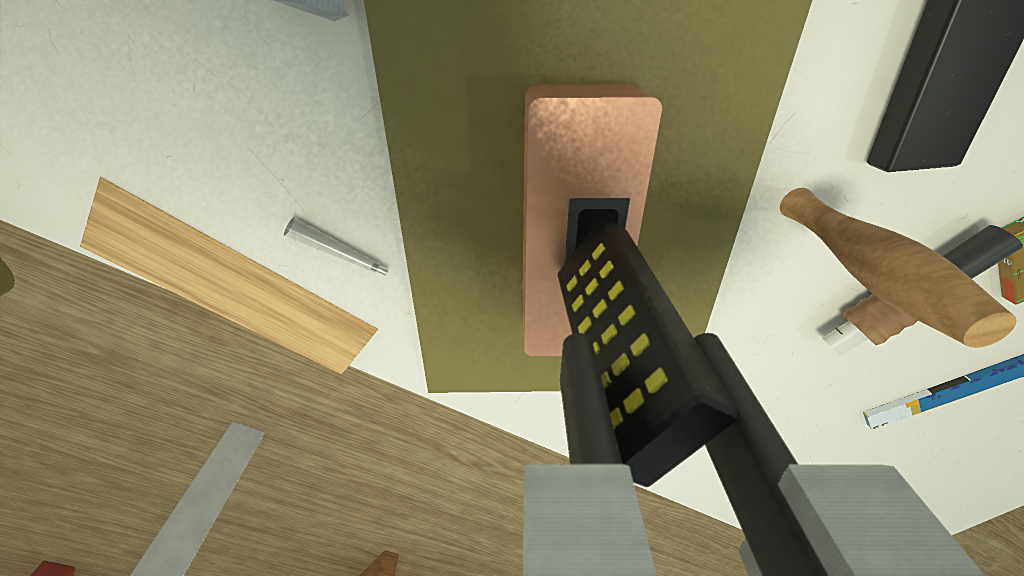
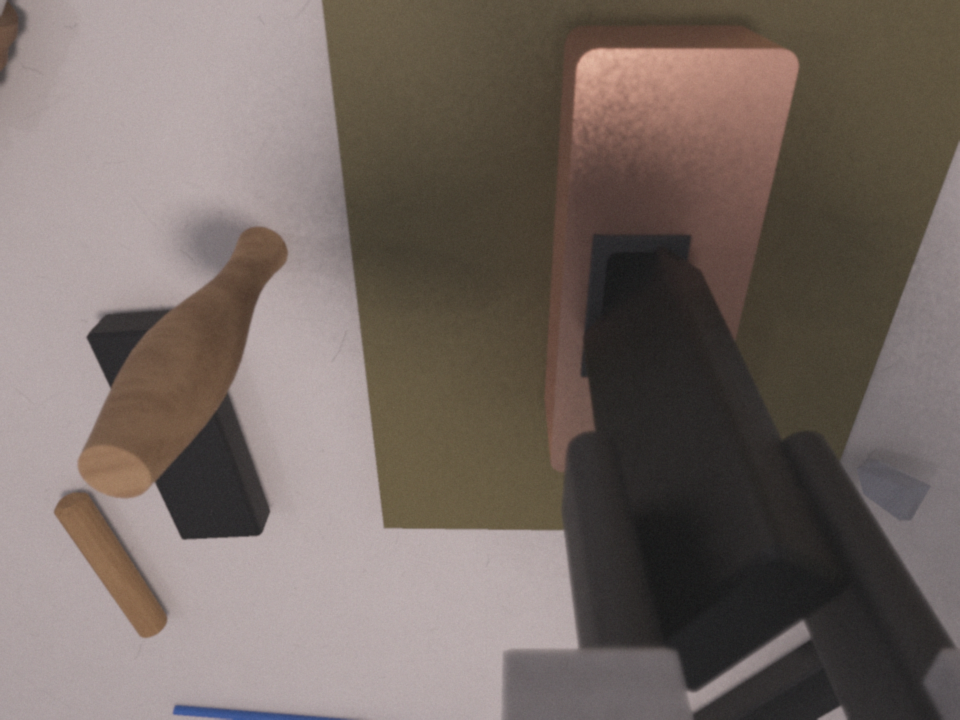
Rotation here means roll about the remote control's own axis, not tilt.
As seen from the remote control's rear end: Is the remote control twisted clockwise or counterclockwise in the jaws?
clockwise
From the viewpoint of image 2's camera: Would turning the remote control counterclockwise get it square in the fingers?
yes
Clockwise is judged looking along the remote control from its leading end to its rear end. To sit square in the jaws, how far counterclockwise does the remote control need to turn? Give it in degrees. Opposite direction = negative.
-32.0
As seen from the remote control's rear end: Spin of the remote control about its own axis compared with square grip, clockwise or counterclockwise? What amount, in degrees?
clockwise, 32.0 deg
